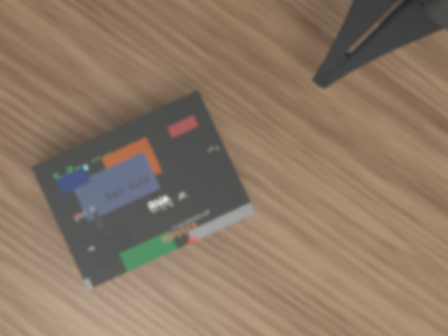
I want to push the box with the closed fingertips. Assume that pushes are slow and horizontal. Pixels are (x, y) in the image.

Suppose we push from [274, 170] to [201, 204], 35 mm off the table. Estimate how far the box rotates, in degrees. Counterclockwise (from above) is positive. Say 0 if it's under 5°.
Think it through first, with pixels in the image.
In the image, it goes mostly left.
The center of mass is at [140, 191].
The push's line passes below the center of mass.
Pushing left, below the center of mass, turns it clockwise.
Answer: -9
